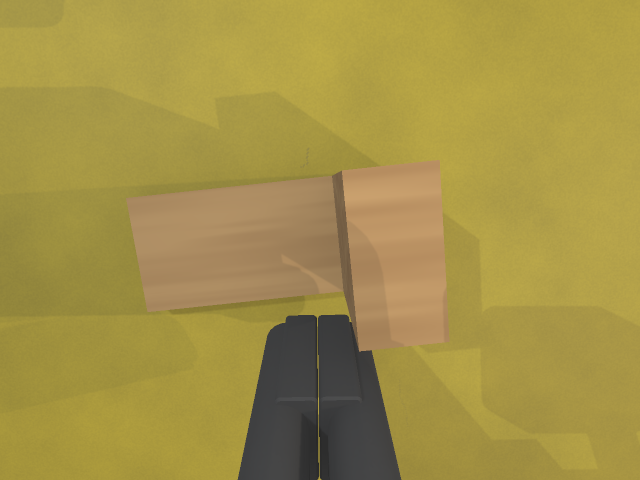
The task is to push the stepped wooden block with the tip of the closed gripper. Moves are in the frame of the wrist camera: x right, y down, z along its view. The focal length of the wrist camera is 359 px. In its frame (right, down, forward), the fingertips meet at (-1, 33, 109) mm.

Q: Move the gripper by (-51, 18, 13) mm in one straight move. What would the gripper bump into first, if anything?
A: Nothing

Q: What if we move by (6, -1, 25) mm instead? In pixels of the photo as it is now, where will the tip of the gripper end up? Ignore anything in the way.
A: (334, 327)

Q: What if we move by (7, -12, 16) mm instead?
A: (336, 301)
